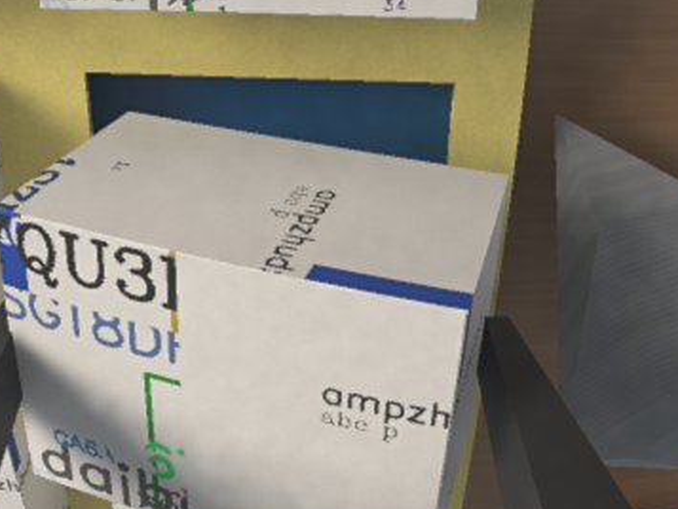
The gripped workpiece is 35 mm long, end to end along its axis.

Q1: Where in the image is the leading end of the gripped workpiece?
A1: (302, 275)
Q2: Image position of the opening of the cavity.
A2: (267, 202)
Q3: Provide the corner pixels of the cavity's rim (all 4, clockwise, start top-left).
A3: (84, 71), (455, 82), (433, 314), (109, 301)
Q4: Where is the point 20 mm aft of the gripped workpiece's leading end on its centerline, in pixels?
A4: (255, 346)
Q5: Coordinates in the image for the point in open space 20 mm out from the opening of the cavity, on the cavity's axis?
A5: (257, 272)
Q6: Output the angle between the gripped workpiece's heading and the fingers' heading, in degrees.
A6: 18.8
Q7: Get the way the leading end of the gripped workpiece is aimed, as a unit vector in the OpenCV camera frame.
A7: [0.28, -0.29, 0.91]
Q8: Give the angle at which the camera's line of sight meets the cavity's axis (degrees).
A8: 31.5
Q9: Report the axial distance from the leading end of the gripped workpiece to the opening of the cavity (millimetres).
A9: 16.4
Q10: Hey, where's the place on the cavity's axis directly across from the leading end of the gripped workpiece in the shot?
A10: (259, 259)
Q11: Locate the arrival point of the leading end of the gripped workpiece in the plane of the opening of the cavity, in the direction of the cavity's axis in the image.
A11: (307, 217)
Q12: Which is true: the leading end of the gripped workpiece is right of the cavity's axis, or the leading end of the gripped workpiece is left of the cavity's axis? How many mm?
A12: 6.8 mm right
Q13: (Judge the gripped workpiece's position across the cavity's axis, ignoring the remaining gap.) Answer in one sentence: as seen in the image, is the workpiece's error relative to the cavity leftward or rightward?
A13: Its error is rightward.
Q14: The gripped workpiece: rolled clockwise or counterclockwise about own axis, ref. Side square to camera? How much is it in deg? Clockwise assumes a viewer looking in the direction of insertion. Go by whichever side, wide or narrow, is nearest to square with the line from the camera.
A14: 25.9 degrees counterclockwise
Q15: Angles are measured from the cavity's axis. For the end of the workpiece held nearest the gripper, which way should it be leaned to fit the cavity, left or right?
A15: right
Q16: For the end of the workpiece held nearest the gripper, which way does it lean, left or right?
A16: left
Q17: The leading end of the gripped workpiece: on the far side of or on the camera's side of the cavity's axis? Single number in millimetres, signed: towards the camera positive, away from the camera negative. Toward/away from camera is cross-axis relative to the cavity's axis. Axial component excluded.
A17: -2.1
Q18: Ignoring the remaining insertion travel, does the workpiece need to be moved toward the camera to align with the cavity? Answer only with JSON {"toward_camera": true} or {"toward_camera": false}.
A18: {"toward_camera": true}
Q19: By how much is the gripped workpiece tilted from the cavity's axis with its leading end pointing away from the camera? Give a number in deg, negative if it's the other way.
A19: 3.1
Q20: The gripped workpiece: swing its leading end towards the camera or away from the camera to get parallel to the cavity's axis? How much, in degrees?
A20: 3.1 degrees towards
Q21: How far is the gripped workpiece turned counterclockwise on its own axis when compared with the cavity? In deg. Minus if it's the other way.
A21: -0.8
